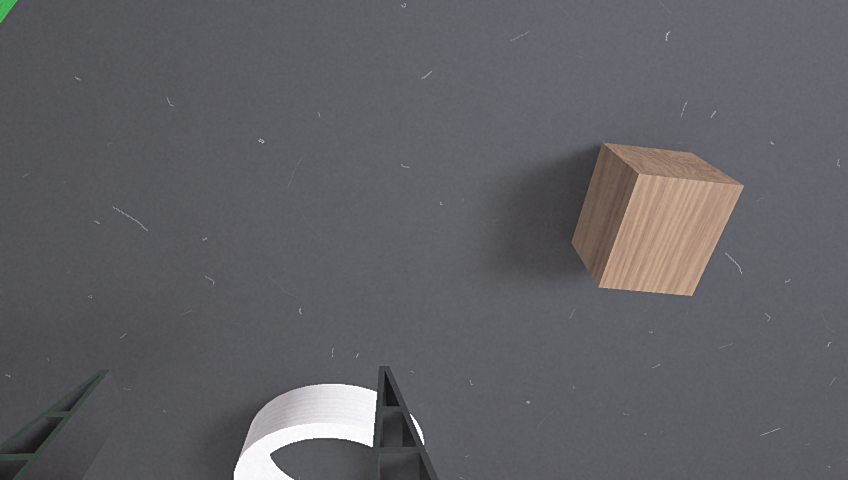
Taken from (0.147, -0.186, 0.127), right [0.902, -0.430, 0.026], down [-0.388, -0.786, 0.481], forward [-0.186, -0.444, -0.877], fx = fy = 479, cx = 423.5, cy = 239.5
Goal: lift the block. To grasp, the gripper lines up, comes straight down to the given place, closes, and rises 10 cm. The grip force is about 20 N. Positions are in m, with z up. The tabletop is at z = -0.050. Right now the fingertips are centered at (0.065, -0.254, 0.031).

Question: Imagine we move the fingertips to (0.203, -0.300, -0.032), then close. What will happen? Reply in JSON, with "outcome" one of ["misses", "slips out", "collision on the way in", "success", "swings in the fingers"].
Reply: {"outcome": "success"}

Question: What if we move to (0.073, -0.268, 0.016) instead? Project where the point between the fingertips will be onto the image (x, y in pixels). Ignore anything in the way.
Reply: (313, 370)

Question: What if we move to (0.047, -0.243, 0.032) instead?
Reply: (167, 383)

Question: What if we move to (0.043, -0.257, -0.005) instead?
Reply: (234, 334)

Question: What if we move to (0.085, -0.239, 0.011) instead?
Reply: (298, 275)

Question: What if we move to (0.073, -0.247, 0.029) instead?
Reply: (264, 350)

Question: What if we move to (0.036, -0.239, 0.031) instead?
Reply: (124, 385)

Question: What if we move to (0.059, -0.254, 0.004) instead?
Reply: (261, 329)
